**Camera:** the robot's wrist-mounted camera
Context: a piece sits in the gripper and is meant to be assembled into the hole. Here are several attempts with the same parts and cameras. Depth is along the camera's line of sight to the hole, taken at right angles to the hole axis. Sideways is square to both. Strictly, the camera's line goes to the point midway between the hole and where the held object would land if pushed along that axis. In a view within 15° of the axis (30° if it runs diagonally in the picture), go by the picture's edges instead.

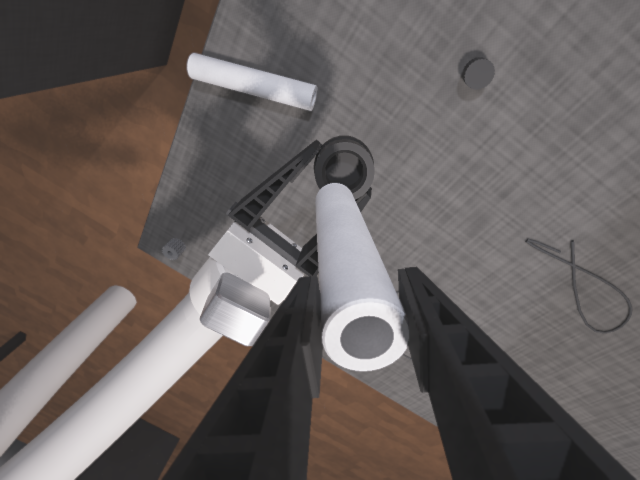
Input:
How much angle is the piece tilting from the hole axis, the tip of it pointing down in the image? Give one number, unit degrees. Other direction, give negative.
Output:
0.6

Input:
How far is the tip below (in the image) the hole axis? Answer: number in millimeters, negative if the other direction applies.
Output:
12.9

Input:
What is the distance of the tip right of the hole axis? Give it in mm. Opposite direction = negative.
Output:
-6.0

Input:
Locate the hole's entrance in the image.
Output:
x=344, y=173

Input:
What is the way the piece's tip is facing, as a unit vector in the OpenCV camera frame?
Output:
[-0.03, -0.39, 0.92]

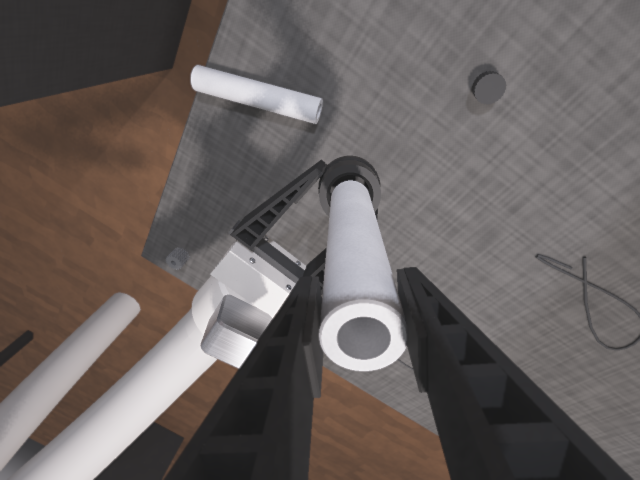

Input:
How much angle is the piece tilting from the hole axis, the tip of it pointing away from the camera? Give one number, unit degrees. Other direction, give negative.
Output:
0.0

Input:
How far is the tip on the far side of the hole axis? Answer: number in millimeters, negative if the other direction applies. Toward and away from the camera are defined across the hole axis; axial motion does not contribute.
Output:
0.0

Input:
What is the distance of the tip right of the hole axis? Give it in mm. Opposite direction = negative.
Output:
0.0

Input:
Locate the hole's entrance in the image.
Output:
x=349, y=195

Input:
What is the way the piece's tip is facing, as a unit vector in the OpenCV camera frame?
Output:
[0.06, -0.40, 0.92]

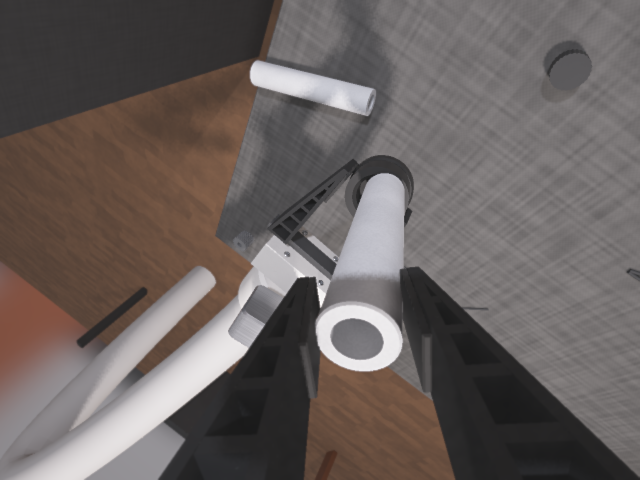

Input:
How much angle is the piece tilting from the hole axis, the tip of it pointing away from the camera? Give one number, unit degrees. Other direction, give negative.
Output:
2.3

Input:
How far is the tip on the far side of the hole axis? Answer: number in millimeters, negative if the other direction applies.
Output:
-5.7

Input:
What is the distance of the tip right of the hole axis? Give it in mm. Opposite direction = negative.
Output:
3.1

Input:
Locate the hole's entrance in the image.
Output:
x=375, y=198

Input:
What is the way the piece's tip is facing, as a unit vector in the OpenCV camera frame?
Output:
[0.23, -0.43, 0.87]

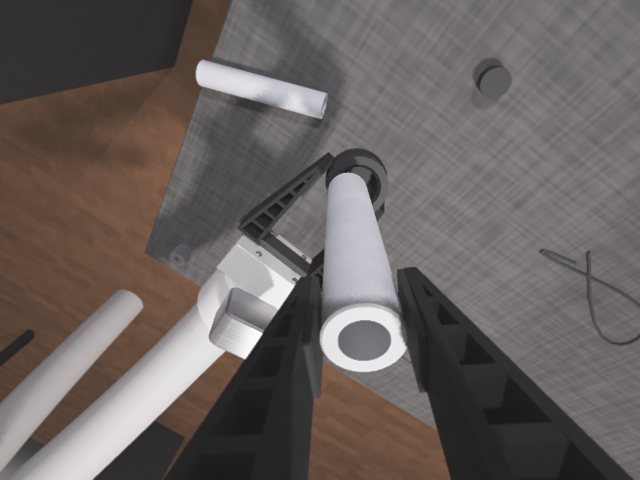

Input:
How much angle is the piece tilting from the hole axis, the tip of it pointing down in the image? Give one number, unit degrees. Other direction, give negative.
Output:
-2.5

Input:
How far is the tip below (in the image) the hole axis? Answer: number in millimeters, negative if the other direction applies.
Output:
-0.3

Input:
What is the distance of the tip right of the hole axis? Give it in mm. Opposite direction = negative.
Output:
-6.3

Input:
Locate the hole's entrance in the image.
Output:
x=357, y=187

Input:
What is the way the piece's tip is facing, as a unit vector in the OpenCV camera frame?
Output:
[0.04, -0.44, 0.90]

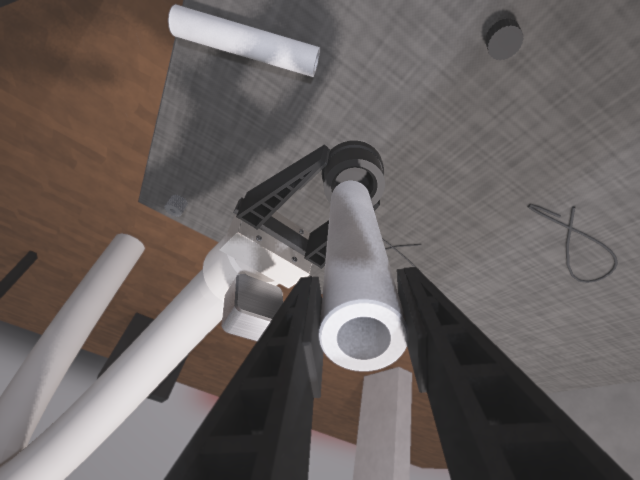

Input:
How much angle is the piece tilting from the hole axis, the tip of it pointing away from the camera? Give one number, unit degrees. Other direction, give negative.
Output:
16.3

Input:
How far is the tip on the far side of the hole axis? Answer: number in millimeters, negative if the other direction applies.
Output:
0.0

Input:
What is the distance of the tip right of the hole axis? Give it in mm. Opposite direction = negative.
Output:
-3.1

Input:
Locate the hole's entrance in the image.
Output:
x=354, y=187

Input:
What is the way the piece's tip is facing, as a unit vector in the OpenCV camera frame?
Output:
[0.06, -0.40, 0.92]

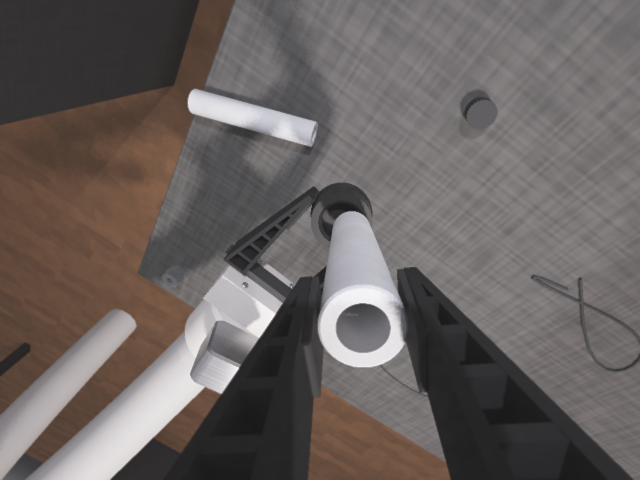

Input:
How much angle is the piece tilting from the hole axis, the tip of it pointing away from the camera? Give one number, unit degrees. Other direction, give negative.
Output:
8.4

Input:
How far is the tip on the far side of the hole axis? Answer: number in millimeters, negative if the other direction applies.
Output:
3.4

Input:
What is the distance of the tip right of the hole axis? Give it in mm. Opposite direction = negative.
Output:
6.0

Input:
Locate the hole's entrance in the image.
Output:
x=341, y=223

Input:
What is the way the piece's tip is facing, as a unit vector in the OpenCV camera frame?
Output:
[0.07, -0.23, 0.97]

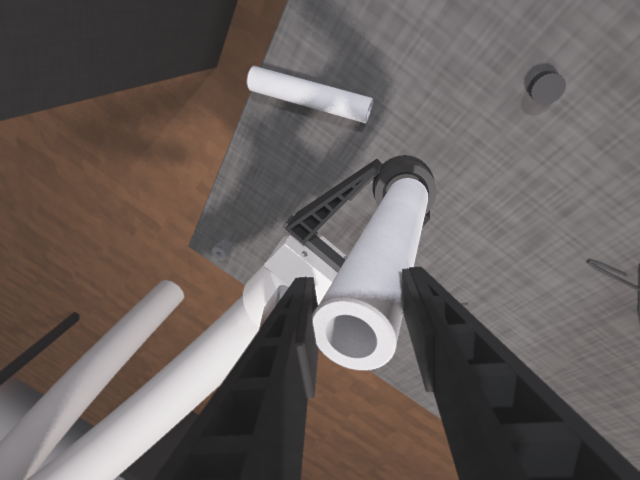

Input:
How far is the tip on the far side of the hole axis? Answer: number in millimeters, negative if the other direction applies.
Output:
-4.1

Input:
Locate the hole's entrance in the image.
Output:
x=405, y=194

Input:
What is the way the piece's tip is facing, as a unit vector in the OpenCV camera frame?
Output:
[0.34, -0.40, 0.85]
